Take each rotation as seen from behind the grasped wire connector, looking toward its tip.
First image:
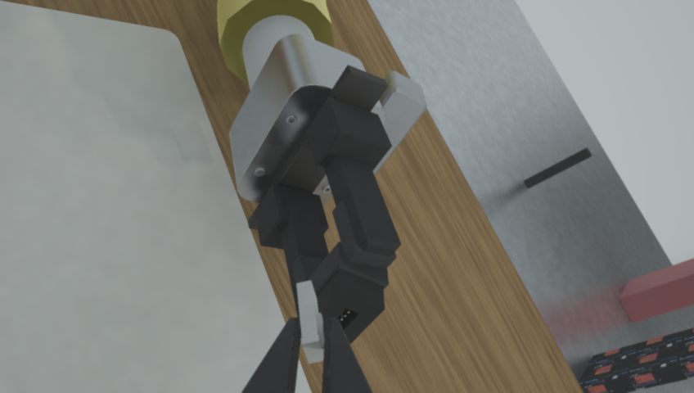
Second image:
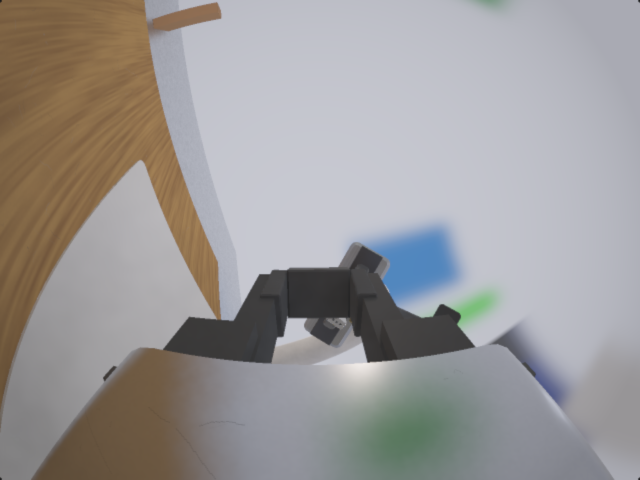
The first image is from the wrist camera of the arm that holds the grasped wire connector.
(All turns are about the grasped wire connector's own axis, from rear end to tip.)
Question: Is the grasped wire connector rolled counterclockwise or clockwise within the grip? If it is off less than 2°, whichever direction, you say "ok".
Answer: Counterclockwise
